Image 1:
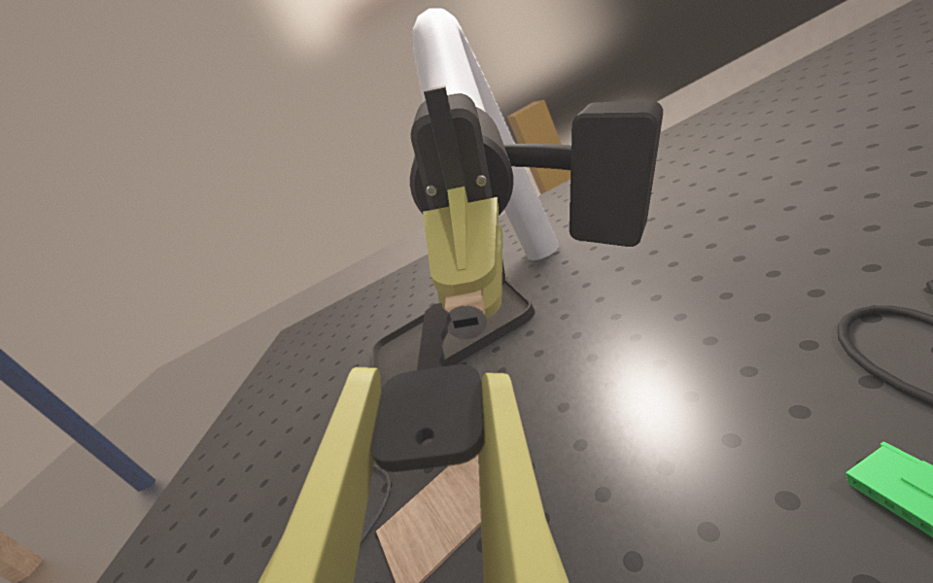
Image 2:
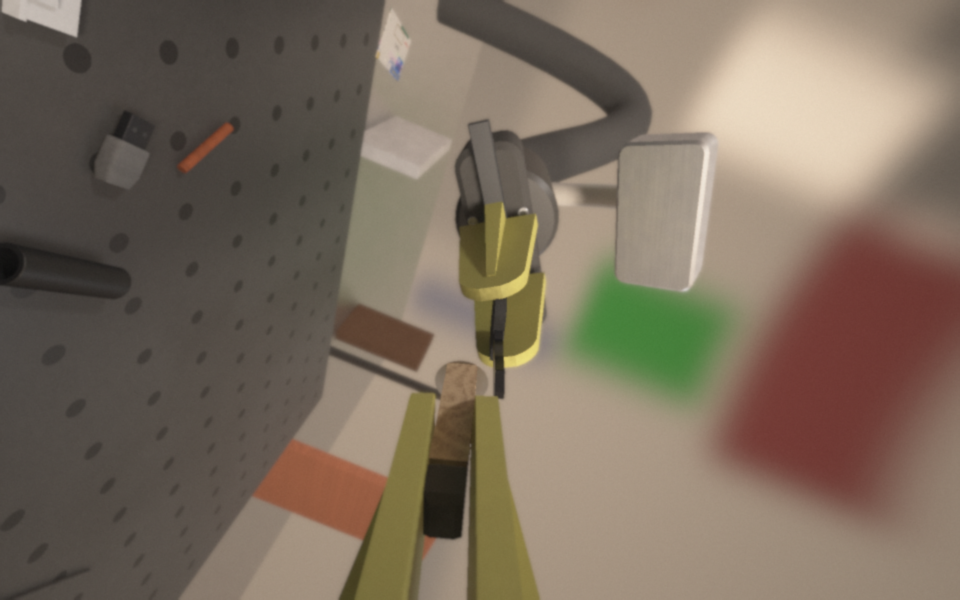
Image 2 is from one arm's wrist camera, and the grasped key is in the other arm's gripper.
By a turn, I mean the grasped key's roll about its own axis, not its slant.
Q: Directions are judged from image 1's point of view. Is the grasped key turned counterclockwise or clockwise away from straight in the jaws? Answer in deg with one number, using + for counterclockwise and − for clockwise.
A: 16
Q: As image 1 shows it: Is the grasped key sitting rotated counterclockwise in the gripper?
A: yes
